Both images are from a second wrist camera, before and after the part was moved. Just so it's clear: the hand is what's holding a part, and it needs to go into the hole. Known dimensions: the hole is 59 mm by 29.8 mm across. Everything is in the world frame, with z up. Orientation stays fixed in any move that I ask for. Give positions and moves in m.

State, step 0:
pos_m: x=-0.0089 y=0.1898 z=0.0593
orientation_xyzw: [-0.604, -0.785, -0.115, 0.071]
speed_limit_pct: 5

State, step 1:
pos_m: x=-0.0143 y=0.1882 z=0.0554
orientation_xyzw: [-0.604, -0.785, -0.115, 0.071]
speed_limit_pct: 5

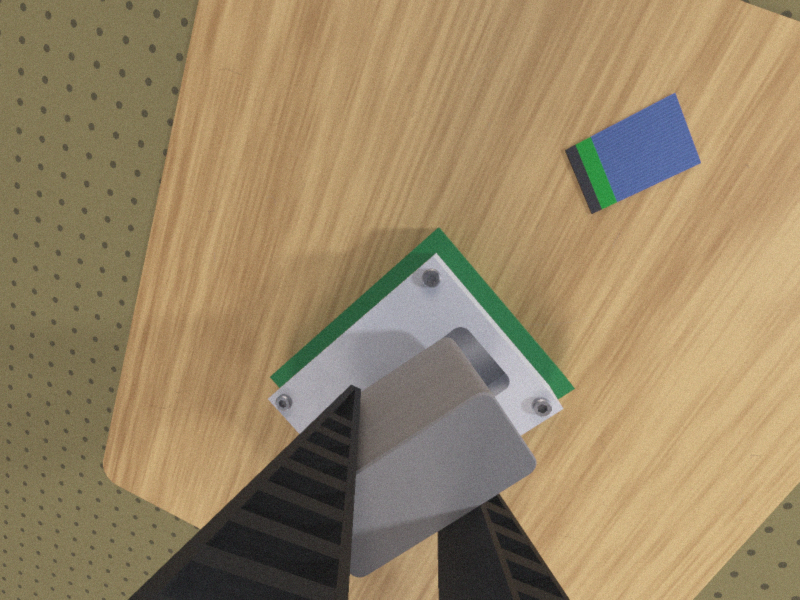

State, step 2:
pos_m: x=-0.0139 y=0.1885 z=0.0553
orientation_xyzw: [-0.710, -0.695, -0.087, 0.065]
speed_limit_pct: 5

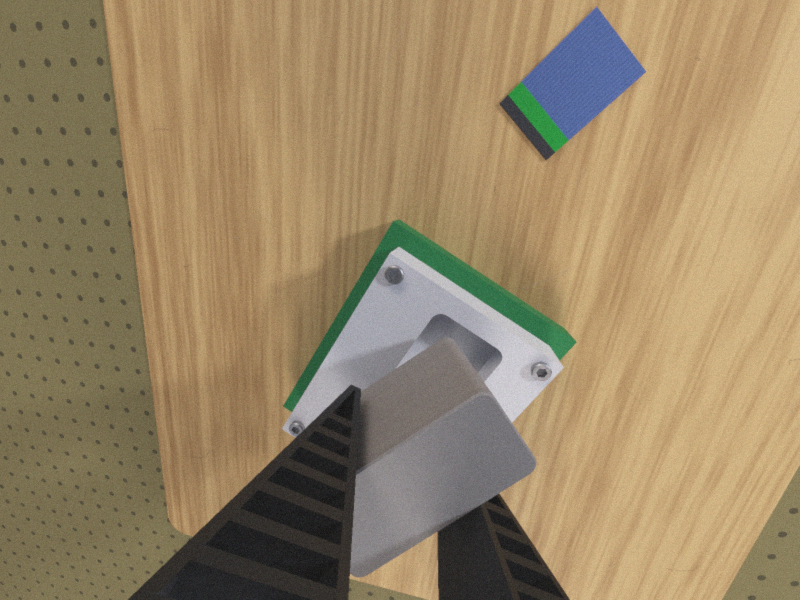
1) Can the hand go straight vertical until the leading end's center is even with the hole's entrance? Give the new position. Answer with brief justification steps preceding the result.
Now at x=-0.0139 y=0.1885 z=0.0553
Move by x=0.0000 y=0.0000 z=-0.0107
x: -0.0139 + 0.0000 = -0.0139
y: 0.1885 + 0.0000 = 0.1885
z: 0.0553 - 0.0107 = 0.0446
Answer: x=-0.0139 y=0.1885 z=0.0446

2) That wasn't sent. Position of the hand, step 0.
x=-0.0089 y=0.1898 z=0.0593
